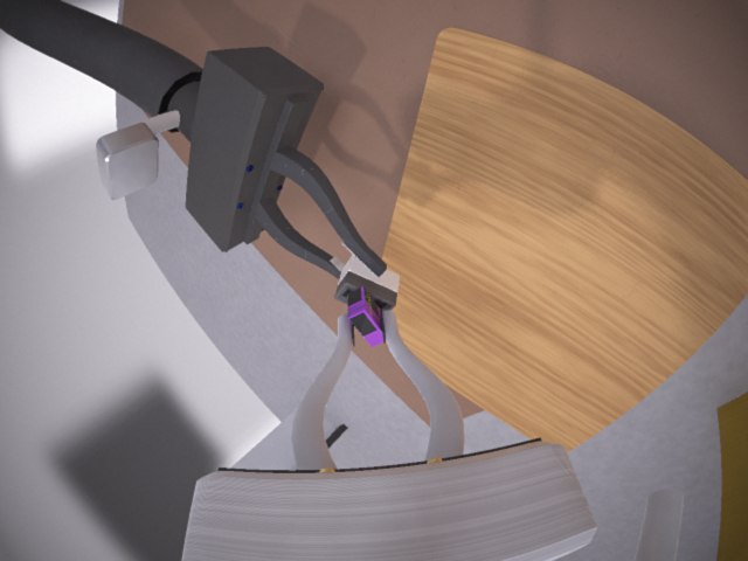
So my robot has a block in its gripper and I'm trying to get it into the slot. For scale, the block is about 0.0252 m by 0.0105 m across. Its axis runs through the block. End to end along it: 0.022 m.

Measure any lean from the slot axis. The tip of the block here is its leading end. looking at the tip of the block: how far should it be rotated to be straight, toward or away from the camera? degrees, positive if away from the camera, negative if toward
-18°
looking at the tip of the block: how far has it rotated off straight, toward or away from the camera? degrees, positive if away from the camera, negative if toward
+18°
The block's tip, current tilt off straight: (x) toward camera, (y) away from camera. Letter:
y
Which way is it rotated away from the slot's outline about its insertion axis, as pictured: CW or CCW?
CW
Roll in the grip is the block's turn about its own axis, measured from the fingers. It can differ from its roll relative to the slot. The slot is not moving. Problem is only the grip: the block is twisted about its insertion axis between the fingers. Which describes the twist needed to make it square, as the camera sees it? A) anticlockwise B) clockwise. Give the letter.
B
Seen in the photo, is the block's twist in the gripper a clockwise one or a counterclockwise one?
It's a counterclockwise twist.
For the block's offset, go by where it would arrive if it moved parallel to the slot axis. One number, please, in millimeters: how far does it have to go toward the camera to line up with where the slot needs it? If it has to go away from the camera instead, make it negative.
-3 mm
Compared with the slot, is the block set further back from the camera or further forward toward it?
Further forward
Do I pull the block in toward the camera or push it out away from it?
Push it out away from the camera, 3 mm.
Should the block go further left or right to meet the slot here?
left
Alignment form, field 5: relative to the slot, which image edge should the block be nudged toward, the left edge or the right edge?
Left edge
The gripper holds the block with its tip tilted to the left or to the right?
The tip is tilted to the left.
